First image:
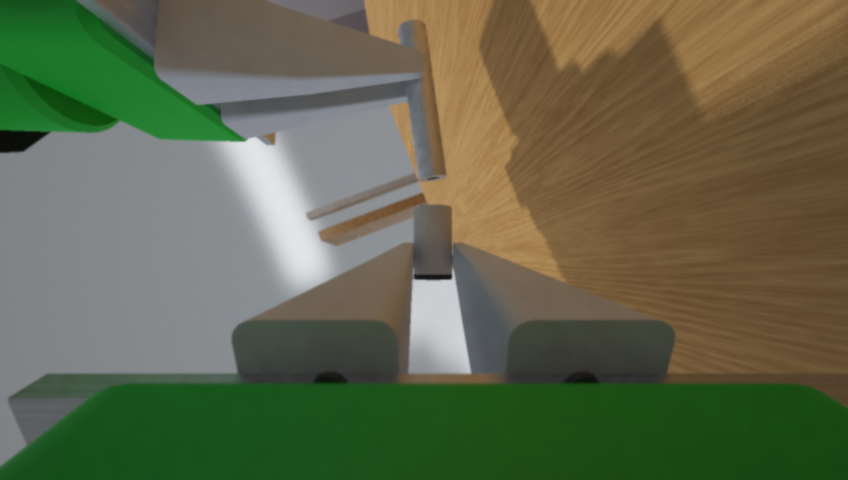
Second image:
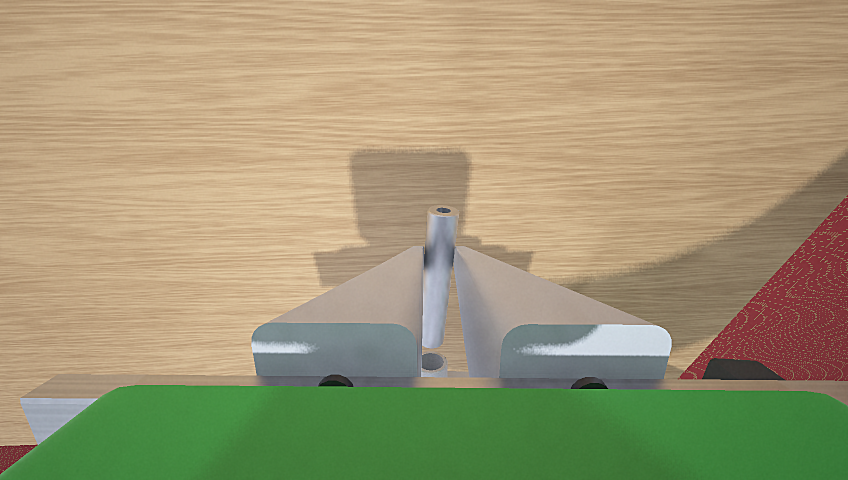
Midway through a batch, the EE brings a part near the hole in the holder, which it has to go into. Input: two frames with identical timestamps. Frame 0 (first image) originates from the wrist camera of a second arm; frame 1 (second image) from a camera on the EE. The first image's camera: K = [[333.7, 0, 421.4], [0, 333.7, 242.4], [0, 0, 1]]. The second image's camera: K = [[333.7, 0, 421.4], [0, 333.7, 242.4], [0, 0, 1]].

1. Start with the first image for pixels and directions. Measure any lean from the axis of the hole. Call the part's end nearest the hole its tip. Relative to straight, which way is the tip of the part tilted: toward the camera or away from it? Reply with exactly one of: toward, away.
away
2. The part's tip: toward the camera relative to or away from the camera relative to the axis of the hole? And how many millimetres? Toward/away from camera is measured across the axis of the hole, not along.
0 mm
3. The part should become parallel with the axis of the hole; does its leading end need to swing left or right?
Left
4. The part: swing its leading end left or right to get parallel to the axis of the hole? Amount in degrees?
Left, 8°
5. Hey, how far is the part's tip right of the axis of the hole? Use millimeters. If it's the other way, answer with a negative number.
0
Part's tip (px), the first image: [432, 178]
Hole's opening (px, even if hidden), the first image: [432, 207]
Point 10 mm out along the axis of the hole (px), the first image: [432, 184]
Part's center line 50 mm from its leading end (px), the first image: [416, 61]
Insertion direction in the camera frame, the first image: [0.00, 1.00, -0.06]
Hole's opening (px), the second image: [430, 361]
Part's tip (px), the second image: [430, 338]
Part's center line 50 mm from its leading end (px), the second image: [440, 243]
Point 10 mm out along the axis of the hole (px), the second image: [430, 343]
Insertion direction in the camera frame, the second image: [0.00, 0.95, 0.32]
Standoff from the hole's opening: 13 mm
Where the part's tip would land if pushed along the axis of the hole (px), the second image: [430, 361]
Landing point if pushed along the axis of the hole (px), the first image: [432, 207]
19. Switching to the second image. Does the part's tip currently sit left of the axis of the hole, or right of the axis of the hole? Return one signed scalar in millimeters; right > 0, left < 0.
0
